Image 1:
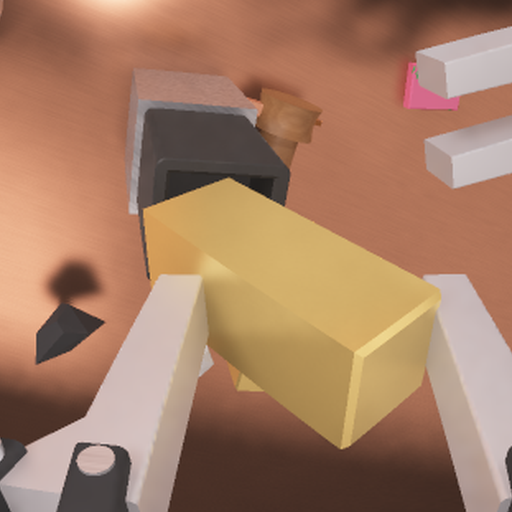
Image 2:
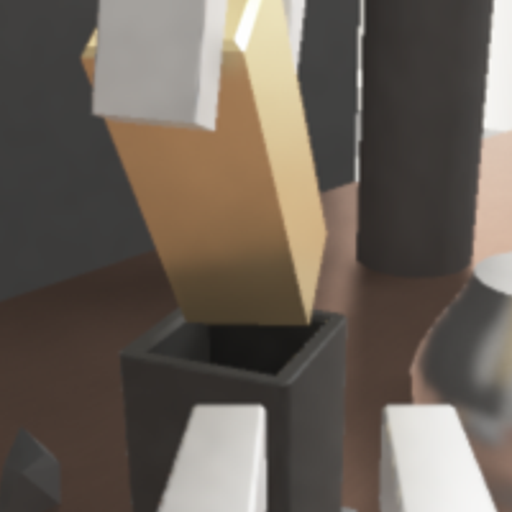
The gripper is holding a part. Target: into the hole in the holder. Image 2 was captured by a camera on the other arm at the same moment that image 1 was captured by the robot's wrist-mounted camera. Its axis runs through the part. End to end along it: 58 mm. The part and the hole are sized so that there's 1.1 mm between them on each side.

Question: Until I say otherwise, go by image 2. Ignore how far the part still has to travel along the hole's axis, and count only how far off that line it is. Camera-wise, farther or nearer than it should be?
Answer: Farther
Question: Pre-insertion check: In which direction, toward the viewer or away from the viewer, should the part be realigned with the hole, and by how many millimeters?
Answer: Toward the viewer, 7 mm
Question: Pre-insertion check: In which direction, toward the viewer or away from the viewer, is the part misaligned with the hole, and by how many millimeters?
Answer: Away from the viewer, 7 mm
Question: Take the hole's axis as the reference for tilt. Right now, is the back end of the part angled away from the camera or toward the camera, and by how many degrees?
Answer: Toward the camera, 26 degrees
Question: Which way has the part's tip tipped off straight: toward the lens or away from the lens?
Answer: Away from the lens, by 26°.
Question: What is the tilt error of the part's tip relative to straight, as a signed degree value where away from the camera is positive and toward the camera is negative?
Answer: +26°
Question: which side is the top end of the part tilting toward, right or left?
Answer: left
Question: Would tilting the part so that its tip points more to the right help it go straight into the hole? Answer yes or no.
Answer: no
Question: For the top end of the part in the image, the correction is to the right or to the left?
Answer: right
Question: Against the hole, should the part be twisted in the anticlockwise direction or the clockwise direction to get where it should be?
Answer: clockwise
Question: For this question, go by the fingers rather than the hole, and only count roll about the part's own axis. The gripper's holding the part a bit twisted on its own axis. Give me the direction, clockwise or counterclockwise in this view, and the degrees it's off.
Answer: Clockwise, 4°
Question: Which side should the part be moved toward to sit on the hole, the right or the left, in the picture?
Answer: left
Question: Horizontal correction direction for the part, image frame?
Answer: left
